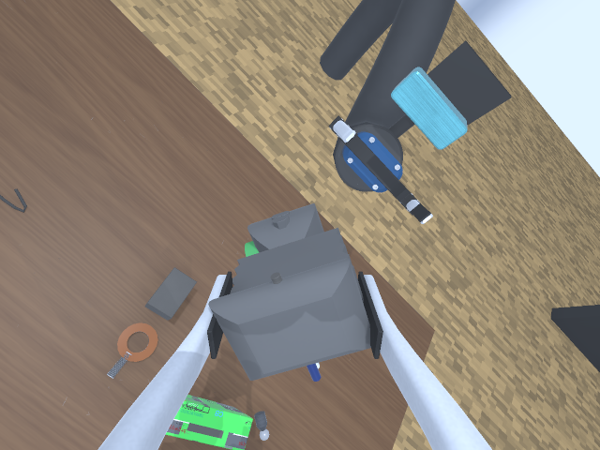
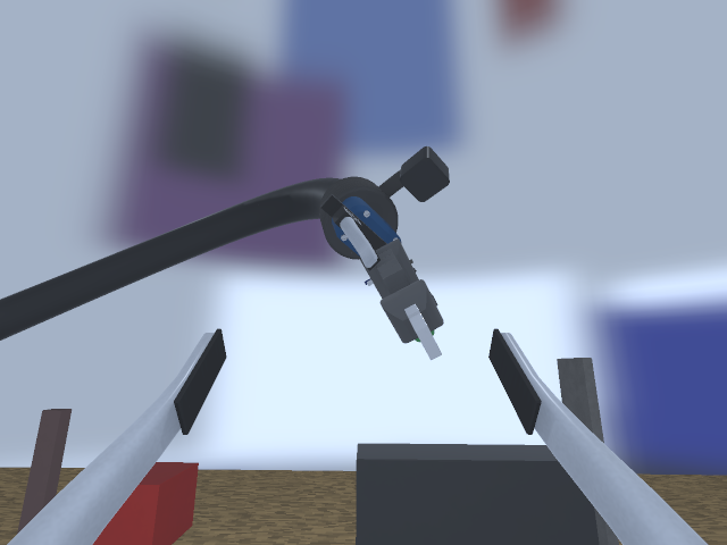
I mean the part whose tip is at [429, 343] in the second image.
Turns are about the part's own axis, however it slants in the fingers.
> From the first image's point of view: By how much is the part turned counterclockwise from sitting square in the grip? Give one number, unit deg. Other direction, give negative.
19
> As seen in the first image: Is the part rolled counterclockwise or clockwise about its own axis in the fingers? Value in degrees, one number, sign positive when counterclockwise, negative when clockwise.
19
